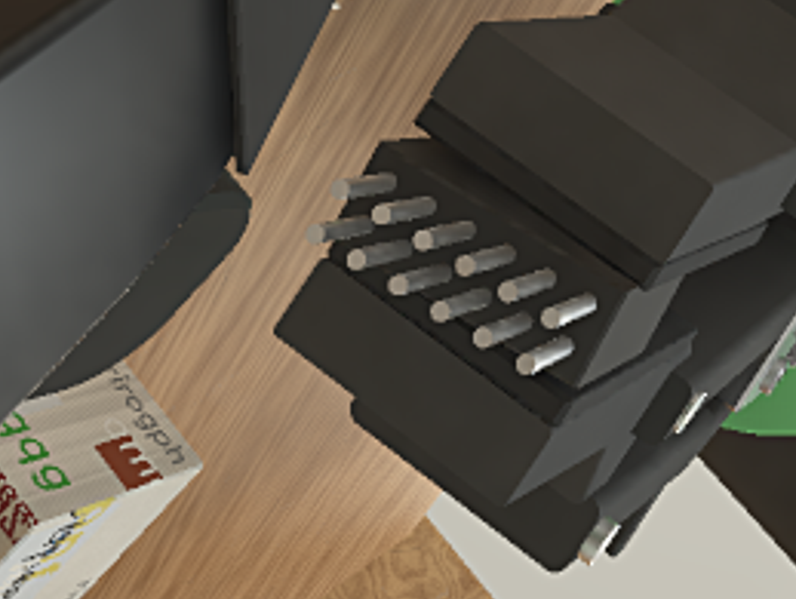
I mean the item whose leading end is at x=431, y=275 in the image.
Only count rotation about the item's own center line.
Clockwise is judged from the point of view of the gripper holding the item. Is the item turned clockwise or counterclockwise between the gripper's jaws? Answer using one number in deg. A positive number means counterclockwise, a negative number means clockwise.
-5
